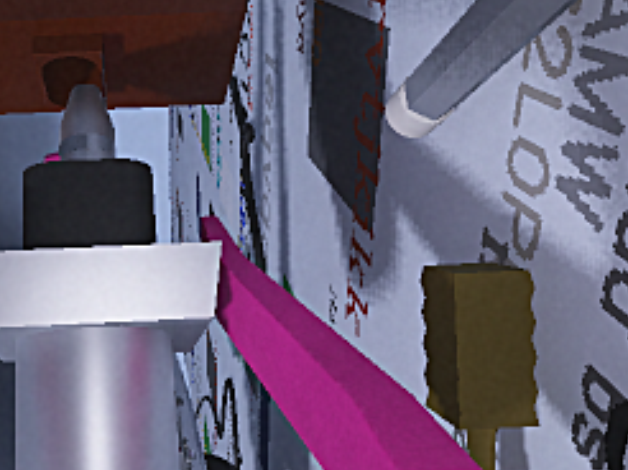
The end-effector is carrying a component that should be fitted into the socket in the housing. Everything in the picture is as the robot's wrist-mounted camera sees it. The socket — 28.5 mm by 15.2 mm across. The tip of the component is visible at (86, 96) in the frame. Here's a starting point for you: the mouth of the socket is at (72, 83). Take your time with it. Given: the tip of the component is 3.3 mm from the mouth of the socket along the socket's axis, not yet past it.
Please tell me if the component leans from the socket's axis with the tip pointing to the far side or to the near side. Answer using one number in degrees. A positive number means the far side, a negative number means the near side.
0.0
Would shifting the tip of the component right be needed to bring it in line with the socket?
no
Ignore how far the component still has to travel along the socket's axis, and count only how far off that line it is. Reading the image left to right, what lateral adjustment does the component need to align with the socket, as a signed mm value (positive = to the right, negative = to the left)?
-4 mm
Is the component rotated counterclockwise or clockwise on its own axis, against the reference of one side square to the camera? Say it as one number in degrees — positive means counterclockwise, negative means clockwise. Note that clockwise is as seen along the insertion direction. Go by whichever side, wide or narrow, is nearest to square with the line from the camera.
1.6
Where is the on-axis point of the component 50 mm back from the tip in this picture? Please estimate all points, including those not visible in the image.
(92, 275)
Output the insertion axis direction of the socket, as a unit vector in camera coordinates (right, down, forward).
[-0.05, -0.94, 0.33]
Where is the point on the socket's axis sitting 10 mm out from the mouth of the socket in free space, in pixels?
(73, 117)
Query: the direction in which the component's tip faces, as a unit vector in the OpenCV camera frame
[-0.05, -0.94, 0.33]
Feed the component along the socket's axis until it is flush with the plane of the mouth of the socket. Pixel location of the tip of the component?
(86, 86)
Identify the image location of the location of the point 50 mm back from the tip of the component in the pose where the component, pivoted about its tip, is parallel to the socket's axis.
(92, 275)
